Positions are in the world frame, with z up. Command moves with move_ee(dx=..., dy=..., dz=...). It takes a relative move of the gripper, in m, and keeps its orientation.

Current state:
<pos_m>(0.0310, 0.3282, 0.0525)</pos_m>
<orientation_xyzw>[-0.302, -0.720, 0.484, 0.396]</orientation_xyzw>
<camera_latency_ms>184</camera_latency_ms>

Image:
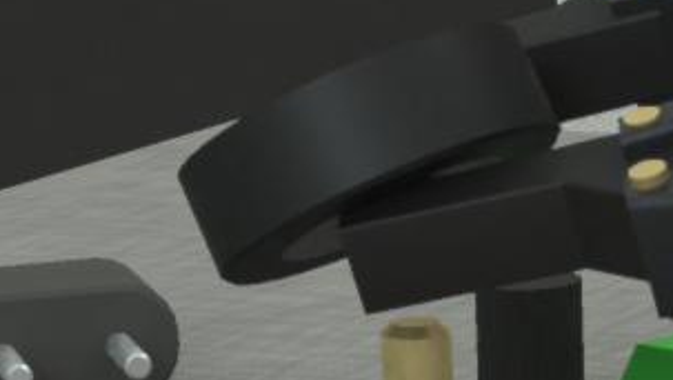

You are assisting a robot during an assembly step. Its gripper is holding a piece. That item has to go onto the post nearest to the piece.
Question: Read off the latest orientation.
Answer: [-0.302, -0.720, 0.484, 0.396]
